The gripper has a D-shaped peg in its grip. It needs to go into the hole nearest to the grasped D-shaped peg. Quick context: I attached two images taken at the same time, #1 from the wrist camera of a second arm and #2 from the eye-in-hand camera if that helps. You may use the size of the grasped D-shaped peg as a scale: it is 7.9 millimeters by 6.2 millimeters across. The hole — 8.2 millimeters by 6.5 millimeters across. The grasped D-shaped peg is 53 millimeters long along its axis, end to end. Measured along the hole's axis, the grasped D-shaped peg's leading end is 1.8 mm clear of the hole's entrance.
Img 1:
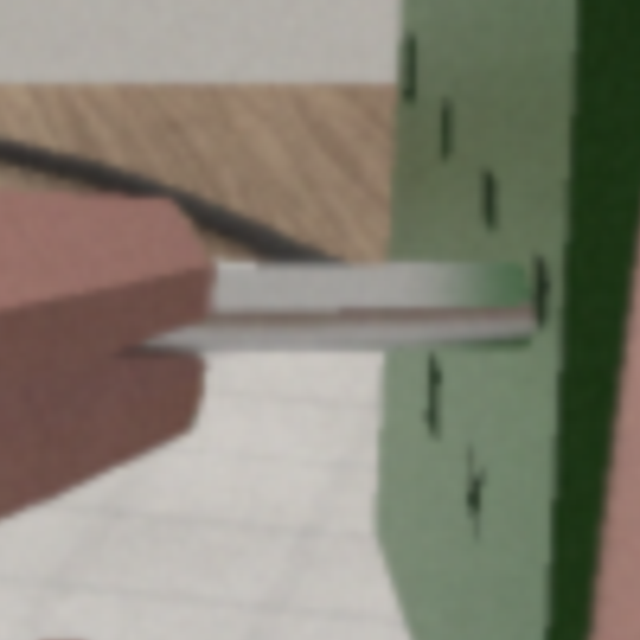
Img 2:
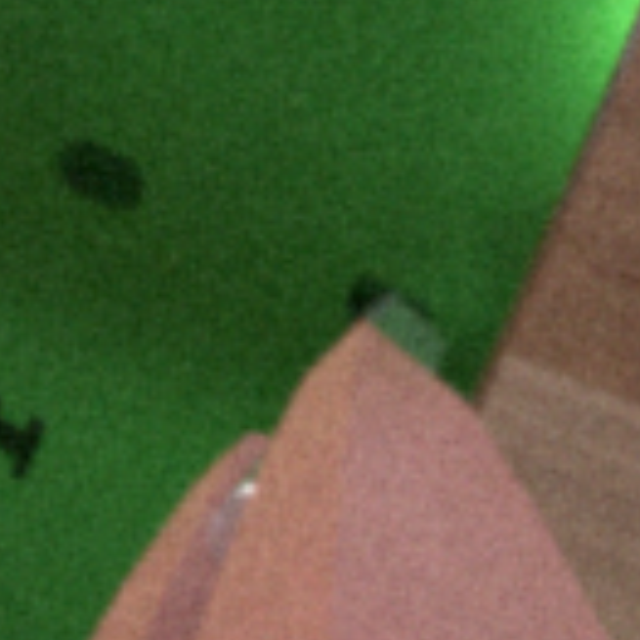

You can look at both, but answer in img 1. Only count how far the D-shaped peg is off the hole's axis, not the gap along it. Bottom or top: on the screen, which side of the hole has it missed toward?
bottom
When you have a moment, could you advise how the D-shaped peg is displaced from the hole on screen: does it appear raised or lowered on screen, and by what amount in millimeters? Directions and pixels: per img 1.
Lowered, 1.6 mm
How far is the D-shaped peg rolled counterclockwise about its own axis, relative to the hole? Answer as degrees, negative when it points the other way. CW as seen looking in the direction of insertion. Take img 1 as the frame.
-21
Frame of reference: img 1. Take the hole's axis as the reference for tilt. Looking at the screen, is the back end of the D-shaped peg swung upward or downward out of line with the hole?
downward
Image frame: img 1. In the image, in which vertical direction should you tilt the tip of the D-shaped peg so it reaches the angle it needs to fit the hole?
Down
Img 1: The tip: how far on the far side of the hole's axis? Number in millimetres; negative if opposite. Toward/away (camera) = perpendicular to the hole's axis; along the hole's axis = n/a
-2.3
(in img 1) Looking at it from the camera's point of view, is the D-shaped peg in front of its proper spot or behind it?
front
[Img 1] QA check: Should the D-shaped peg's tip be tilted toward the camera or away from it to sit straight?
The tip should be tilted 4° toward the camera.
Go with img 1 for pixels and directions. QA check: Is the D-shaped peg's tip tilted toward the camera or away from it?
The tip is tilted 4° away from the camera.
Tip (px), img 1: (526, 303)
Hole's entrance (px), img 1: (541, 285)
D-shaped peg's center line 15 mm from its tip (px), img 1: (368, 306)
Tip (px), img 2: (404, 334)
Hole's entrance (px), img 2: (386, 310)
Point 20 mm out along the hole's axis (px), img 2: (332, 356)
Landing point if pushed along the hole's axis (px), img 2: (408, 330)
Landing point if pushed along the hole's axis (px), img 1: (545, 303)
